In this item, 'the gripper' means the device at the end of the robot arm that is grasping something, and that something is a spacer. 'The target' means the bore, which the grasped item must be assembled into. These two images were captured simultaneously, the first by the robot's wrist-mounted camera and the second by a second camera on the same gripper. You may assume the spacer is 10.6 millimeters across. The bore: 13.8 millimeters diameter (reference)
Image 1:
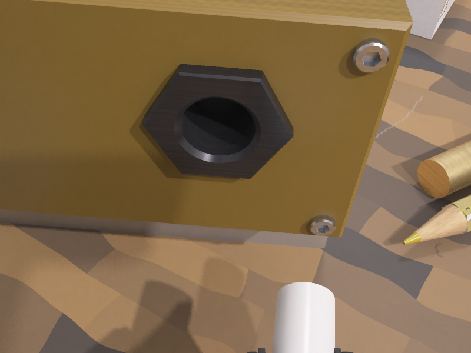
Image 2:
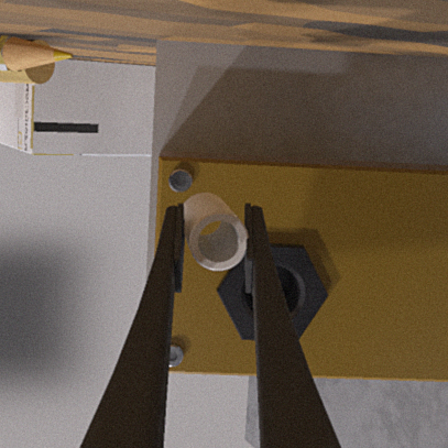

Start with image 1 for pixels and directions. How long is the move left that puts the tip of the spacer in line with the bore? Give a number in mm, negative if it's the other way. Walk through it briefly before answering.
Tip at [305, 298], bore at [217, 131]
Gap along the axis ≈ 19.8 mm
Pushed straight in, it lands at [302, 216]
Its miss has a component of 86.7 px right
Scale that way ≈ 5.1 px/mm
Offset = 86.7 / 5.1 = 17.0 mm
So: +17.0
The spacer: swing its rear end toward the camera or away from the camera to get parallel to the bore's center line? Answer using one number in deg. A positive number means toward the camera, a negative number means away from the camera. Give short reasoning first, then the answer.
Tip at [305, 298]
10 mm back along its center line: [303, 348]
If it were straight, that would be at [307, 349]
The difference has a component of 0.2 px toward the camera
At about 2.73 px/mm, that's 0.2 / 2.73 = 0.1 mm
Its rear end leans asin(0.1 / 10) = 1° that way, so its tip points away from the camera
So: -1
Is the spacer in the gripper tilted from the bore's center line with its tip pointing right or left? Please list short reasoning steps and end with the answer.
Tip at [305, 298]
10 mm back along its center line: [303, 348]
If it were straight, that would be at [307, 349]
The difference has a component of 4.3 px left
At about 5.88 px/mm, that's 4.3 / 5.88 = 0.7 mm
Its rear end leans asin(0.7 / 10) = 4° that way, so its tip points right
So: Right
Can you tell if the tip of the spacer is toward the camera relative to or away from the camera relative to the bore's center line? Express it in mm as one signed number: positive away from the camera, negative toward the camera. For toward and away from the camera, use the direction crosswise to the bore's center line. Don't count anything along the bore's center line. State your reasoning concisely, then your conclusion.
Image 1: tip at [305, 298], bore at [217, 131]
Image 2: tip at [204, 217], bore at [273, 294]
Let g be the gap along the axis, d the offset away from image 1's camera, and s the offset to the right in image 1
s ≈ 17.0 mm
In image 1 it looks 28.4 mm out along the axis: 0.66 g + 0.75 d - 0.1 s = 28.4
In image 2 it looks -20.5 mm out along the axis: 0.3 g - 0.87 d - 0.39 s = -20.5
Solving: g = 19.8 mm, d = 22.8 mm
So: +22.8
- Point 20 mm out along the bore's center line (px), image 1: [206, 216]
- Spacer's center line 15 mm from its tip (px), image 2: [212, 231]
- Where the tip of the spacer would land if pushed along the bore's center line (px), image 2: [201, 203]
